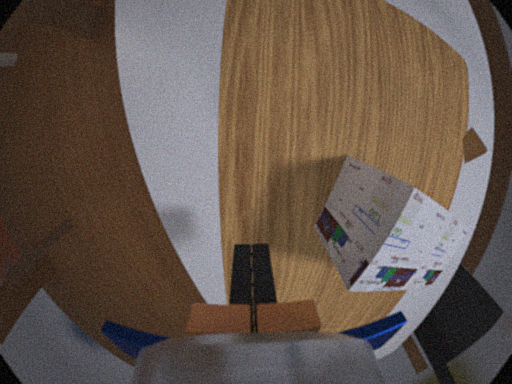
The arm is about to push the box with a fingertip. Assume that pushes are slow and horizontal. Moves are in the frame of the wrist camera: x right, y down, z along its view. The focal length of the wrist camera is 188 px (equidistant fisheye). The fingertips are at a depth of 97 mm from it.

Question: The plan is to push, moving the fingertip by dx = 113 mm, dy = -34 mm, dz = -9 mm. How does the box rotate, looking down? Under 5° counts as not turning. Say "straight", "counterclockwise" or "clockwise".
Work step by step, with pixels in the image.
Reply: The push goes from (251, 258) to (424, 195).
In the image, it goes mostly right.
The center of mass is at (400, 229). Projected to the push's height, it's at (417, 245).
The push's line passes above the center of mass.
Pushing right, above the center of mass, turns it clockwise.
Answer: clockwise
